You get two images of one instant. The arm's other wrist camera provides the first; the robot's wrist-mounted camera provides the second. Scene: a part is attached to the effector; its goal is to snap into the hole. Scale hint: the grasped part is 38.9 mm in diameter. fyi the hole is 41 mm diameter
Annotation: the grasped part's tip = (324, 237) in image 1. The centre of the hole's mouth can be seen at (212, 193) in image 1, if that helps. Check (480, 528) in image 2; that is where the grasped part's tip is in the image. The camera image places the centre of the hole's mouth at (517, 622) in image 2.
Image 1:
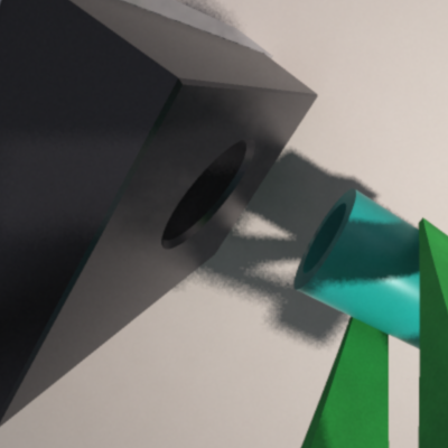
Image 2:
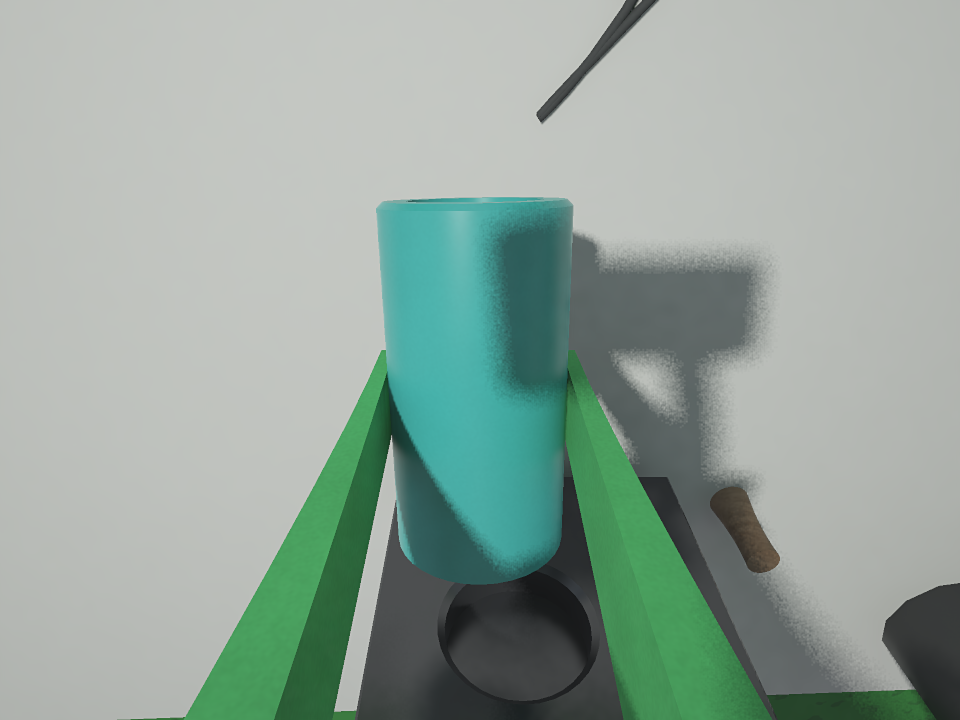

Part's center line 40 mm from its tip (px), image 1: (416, 288)
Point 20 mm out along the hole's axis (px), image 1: (264, 227)
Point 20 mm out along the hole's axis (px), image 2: (520, 572)
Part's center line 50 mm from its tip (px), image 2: (476, 328)
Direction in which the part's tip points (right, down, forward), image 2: [0.02, 0.95, 0.31]
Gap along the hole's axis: 38.2 mm
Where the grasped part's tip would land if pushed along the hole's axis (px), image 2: (479, 630)
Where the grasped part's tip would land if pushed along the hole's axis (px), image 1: (224, 169)
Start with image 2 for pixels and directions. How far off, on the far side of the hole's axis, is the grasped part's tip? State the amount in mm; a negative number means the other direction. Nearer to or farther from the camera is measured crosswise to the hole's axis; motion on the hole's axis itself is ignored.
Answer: -3.3
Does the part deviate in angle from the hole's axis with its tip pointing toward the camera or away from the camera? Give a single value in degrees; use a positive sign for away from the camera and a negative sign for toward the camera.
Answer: -10
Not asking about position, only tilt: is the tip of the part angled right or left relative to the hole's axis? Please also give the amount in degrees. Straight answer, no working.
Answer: Right, 1 deg
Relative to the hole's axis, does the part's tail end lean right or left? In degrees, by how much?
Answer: Left, 1 deg
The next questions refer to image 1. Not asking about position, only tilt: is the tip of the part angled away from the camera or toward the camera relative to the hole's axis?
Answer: Toward
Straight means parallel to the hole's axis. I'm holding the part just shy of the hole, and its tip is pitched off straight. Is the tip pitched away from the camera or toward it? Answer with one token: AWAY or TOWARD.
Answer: TOWARD
